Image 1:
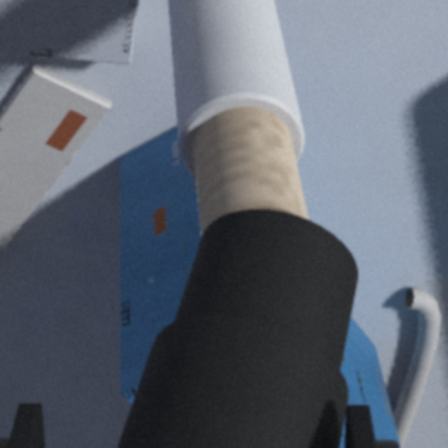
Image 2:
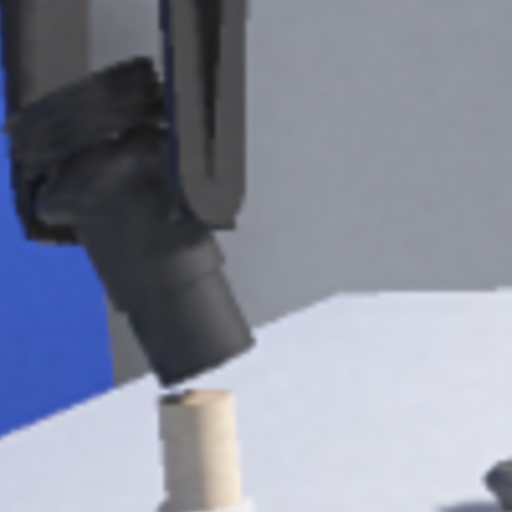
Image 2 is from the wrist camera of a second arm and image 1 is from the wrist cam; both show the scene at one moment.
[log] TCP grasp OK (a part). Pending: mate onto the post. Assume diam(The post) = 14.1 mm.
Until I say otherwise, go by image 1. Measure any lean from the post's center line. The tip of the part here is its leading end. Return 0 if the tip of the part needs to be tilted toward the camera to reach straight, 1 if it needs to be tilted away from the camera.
1
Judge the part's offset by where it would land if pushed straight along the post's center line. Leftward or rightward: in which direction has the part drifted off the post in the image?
Rightward
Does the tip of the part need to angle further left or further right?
Further left
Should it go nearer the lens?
No
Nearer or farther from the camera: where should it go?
farther
